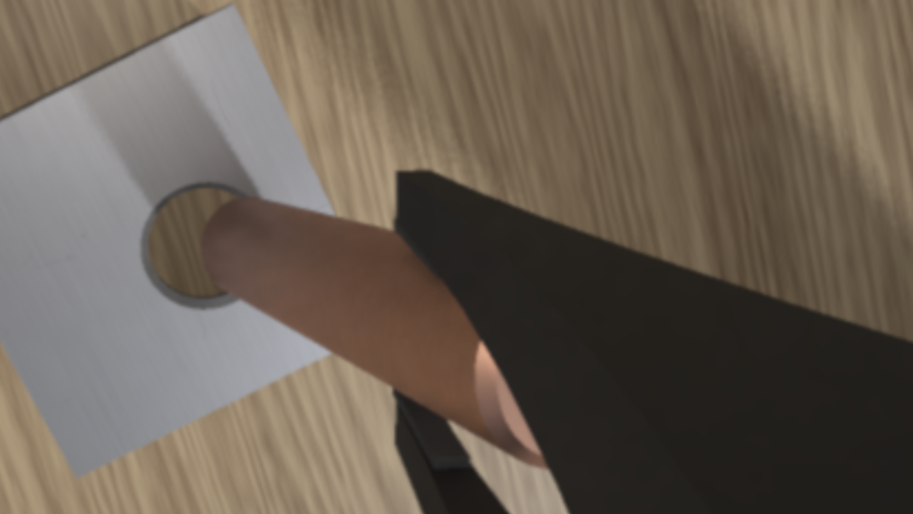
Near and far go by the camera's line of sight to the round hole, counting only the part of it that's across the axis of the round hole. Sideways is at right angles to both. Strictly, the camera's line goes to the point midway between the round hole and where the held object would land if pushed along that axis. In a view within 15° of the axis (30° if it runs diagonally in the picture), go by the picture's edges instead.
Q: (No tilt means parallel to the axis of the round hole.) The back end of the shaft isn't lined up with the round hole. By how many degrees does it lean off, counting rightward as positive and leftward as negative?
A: +14°
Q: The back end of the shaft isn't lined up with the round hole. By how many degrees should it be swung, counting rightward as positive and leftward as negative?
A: -14°
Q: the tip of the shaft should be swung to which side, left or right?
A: right
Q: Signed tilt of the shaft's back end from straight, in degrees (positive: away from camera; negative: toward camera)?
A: -3°
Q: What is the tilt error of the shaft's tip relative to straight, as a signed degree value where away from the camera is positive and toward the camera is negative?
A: +3°
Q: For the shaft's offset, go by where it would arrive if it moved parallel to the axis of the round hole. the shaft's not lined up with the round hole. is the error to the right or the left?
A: to the right
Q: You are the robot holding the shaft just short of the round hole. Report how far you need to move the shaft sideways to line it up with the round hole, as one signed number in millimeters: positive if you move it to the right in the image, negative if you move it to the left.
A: -7.5 mm
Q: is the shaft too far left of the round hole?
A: no
